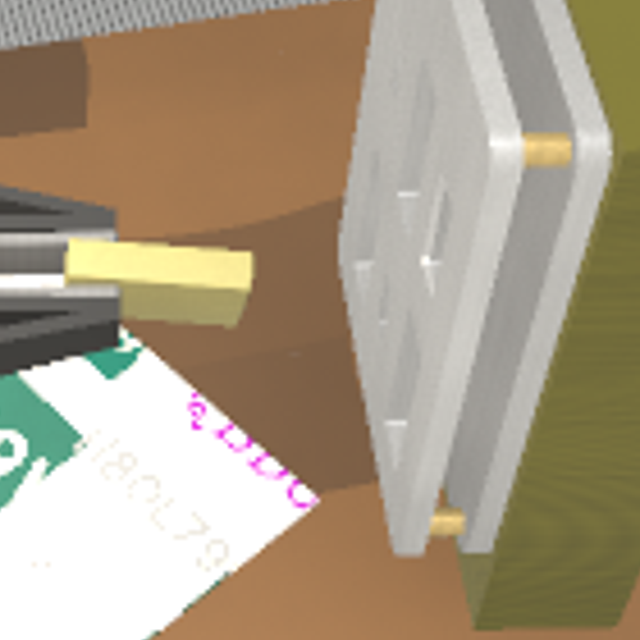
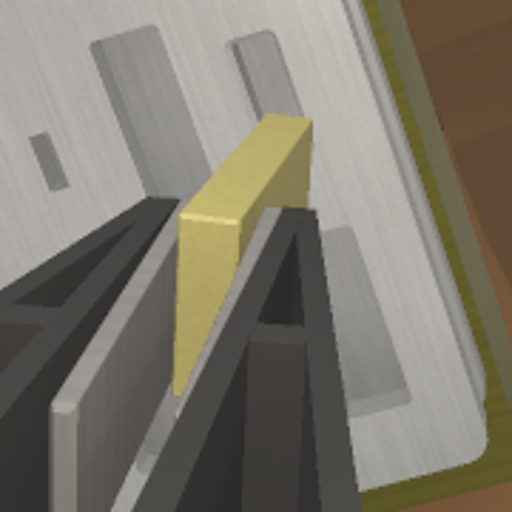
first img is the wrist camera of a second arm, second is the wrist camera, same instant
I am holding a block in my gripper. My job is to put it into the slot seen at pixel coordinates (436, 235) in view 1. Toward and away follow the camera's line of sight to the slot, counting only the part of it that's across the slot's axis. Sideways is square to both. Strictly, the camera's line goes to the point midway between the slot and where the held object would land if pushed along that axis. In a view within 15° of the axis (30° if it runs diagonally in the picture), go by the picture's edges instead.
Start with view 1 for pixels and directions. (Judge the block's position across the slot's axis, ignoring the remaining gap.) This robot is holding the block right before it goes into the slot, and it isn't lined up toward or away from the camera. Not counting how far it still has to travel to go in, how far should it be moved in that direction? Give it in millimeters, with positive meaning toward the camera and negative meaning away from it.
-3.3 mm
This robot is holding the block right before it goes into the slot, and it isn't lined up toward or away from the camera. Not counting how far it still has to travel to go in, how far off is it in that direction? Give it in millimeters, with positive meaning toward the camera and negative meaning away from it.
+3.3 mm
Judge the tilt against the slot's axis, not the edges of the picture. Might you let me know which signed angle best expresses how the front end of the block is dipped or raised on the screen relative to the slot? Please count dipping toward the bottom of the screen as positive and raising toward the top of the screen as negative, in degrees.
+6°
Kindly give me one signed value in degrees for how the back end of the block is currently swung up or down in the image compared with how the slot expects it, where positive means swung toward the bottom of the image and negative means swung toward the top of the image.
-6°
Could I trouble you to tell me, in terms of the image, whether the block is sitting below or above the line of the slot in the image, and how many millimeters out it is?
Below, 7.8 mm
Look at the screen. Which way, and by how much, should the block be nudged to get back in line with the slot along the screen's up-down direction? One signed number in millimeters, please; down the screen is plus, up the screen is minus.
-7.8 mm
